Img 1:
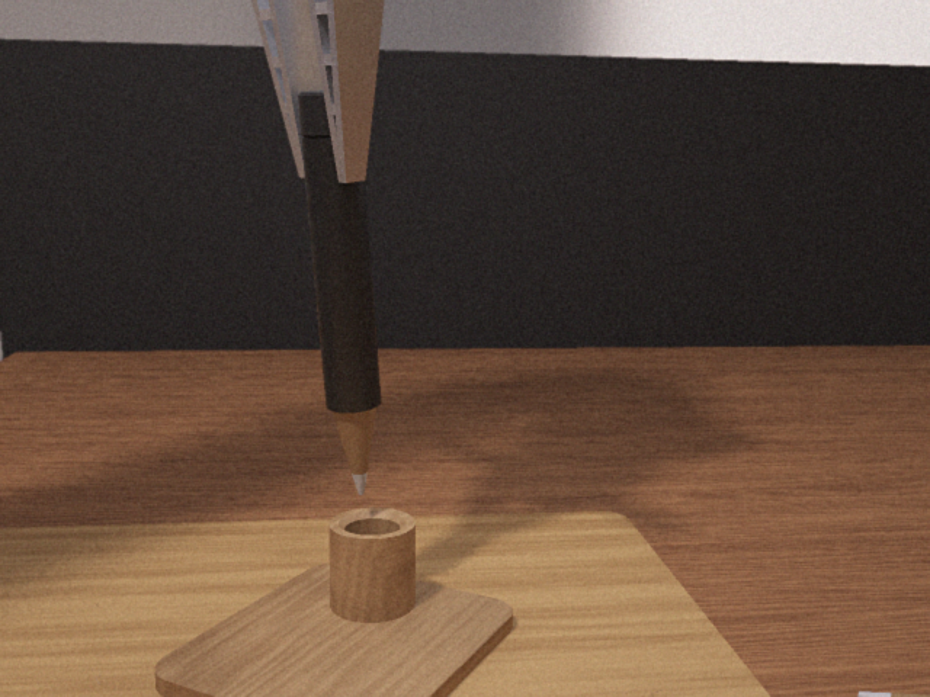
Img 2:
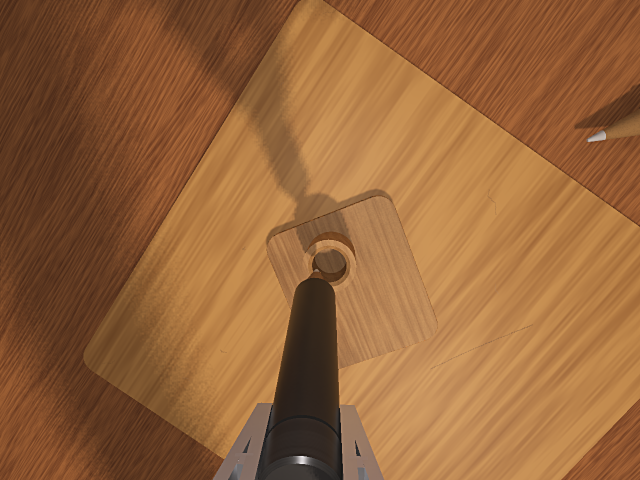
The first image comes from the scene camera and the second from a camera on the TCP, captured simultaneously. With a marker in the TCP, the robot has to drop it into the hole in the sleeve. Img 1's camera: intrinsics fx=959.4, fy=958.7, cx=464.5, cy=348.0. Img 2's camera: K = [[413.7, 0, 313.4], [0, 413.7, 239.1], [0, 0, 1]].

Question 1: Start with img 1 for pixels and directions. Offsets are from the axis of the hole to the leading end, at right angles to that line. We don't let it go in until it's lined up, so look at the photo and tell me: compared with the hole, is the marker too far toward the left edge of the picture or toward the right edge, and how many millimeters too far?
Toward the left edge, 4 mm
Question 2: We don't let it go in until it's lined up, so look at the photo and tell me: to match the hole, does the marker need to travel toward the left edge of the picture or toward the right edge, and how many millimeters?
Toward the right edge, 4 mm
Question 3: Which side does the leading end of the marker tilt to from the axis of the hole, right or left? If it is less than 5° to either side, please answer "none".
none
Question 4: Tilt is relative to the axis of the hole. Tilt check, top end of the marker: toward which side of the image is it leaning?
Left
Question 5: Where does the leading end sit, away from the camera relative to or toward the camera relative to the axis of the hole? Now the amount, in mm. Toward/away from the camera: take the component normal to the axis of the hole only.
Away, 5 mm
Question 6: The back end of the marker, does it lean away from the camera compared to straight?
No
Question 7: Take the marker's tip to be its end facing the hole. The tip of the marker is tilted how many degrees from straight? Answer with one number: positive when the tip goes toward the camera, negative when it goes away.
-6°
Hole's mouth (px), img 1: (372, 522)
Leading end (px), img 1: (361, 493)
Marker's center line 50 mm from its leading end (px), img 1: (349, 354)
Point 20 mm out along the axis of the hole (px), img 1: (372, 466)
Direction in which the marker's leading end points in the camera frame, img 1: [0.04, 0.95, 0.29]
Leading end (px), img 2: (316, 270)
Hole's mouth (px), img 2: (329, 266)
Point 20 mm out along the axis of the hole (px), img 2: (327, 275)
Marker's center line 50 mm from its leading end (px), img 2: (313, 314)
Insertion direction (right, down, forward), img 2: [0.08, -0.17, 0.98]
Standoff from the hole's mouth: 9 mm
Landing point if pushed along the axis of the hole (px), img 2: (317, 266)
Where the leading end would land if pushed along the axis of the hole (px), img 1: (361, 517)
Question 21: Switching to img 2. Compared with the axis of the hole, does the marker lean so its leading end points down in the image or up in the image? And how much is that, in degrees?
Up, 7°
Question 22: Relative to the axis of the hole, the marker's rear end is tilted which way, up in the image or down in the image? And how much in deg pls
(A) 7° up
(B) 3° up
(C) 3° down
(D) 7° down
D
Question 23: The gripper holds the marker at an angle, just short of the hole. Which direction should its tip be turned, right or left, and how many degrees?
Right, 3 degrees
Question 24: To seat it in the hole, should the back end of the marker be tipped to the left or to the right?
left
